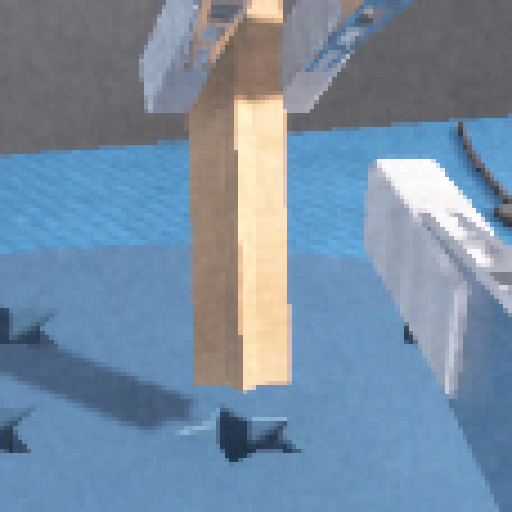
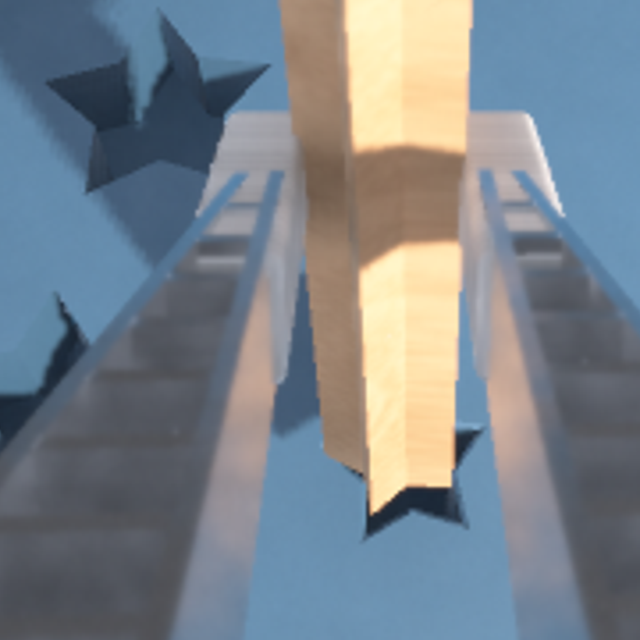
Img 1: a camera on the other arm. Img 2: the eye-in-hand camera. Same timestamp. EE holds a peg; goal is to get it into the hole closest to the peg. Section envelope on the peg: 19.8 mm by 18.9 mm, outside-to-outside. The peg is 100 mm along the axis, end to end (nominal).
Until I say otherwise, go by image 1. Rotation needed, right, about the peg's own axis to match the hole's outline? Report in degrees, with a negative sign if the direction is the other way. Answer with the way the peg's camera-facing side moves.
-13
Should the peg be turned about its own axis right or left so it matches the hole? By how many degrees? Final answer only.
left, 13°
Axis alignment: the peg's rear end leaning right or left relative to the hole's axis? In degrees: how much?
left, 5°
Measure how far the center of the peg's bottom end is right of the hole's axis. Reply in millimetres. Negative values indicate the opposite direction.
-1
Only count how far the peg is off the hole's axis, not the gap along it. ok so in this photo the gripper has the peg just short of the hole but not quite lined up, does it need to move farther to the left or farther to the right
farther to the right
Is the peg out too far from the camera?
No
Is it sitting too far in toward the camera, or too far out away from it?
Too far in toward the camera
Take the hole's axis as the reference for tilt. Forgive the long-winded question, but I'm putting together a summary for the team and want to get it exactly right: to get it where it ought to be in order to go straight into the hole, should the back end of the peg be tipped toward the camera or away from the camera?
Toward
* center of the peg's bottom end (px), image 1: (241, 379)
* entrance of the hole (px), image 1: (243, 433)
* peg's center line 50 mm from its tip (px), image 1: (235, 138)
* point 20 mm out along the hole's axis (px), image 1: (249, 344)
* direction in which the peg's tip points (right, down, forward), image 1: [0.03, 1.00, 0.03]
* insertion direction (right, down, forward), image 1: [-0.05, 0.97, 0.23]
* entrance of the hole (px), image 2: (407, 461)
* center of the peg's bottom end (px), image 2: (394, 452)
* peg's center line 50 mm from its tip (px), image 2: (389, 245)
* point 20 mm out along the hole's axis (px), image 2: (409, 421)
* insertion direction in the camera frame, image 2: [-0.08, 0.53, 0.84]
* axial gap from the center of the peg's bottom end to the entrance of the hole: 13 mm
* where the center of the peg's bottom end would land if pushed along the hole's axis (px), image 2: (393, 477)
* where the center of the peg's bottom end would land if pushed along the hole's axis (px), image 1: (237, 439)
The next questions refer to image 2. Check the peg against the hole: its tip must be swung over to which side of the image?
Left
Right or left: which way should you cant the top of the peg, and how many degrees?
Right, 2 degrees
